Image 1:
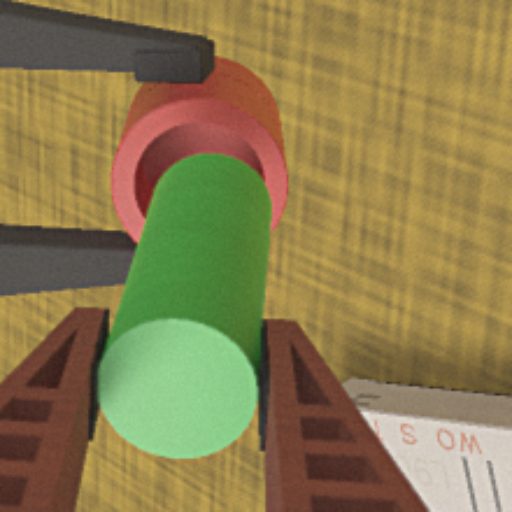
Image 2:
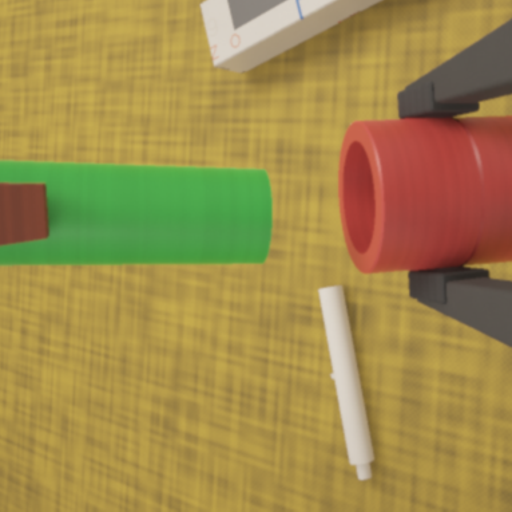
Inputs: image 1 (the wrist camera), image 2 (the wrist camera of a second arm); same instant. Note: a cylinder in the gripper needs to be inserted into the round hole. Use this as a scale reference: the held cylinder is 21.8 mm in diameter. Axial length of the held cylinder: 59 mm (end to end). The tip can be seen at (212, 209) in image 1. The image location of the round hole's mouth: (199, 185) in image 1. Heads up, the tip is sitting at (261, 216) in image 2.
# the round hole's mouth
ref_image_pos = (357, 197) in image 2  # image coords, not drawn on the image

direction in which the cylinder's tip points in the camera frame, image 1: [0.09, -0.34, 0.94]
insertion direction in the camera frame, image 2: [0.97, -0.05, 0.23]
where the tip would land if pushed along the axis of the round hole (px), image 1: (214, 170)
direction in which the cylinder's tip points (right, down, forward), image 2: [0.96, 0.02, 0.30]

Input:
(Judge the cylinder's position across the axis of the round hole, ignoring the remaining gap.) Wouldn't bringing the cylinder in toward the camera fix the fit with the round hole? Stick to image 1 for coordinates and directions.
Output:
No

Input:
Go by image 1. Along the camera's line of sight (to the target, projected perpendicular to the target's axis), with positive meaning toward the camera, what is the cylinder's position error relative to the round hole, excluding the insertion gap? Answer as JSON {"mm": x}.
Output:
{"mm": 3.3}
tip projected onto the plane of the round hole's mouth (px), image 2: (355, 210)
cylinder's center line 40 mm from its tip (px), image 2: (78, 213)

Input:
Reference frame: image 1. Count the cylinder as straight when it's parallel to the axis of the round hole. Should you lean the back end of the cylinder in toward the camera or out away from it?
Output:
toward

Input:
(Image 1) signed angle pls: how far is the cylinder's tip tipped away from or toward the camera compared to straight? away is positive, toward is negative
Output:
-5°

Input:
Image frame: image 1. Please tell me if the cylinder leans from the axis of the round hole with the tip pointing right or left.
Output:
right
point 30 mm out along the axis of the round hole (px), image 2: (228, 205)
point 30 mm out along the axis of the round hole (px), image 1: (194, 240)

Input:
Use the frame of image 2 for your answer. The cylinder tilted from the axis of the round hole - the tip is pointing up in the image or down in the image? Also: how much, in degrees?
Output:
down, 4°
